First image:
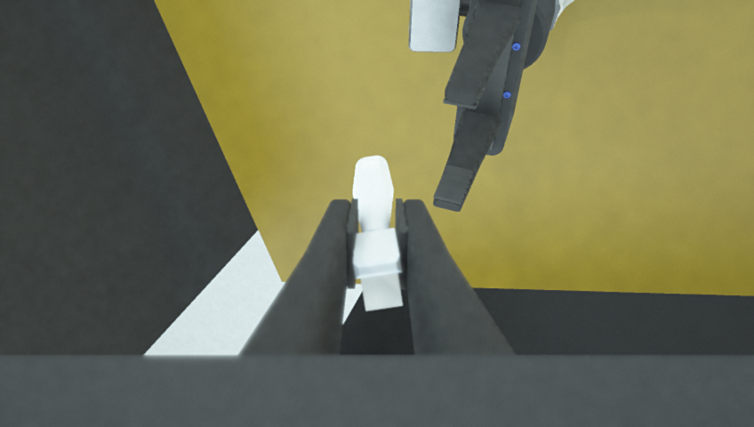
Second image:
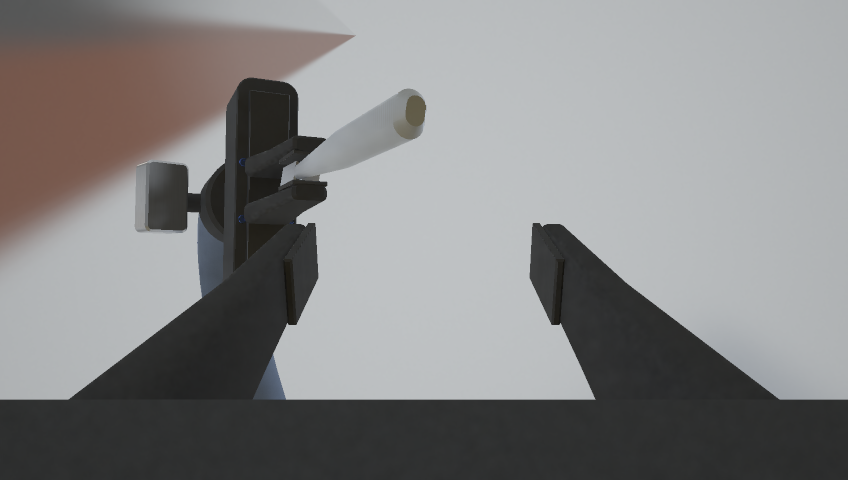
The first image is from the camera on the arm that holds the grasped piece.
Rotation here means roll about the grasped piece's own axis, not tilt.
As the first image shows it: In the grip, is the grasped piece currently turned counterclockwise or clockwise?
counterclockwise
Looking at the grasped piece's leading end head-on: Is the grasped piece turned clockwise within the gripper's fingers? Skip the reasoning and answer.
yes
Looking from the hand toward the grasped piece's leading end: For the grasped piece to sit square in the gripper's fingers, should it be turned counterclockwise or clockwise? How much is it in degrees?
clockwise, 9 degrees
